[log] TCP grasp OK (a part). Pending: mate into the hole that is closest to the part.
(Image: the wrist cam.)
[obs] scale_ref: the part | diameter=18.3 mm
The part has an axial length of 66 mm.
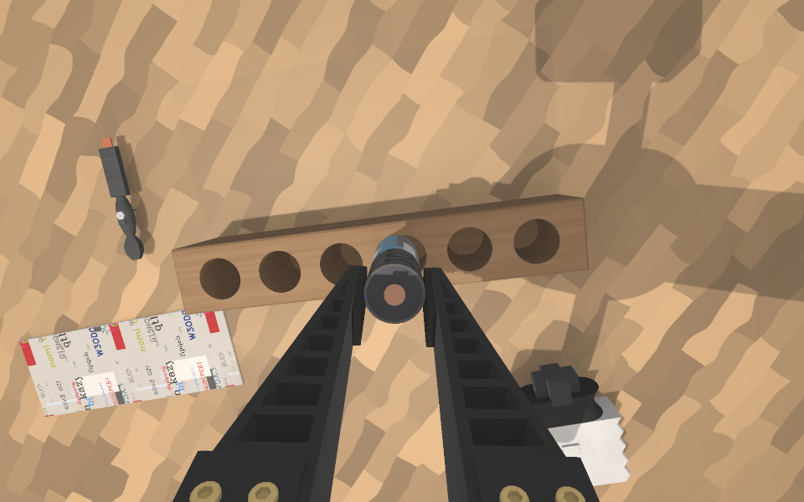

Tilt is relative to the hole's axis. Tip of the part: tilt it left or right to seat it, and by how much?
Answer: Right by 5°
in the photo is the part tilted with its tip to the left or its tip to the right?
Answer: left
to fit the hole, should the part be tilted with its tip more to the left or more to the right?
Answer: right
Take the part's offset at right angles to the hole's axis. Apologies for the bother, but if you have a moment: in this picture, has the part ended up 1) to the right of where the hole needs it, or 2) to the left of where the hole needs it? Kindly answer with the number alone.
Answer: 2
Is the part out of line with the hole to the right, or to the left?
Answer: left
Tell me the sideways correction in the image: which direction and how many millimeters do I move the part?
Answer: Right, 3.6 mm
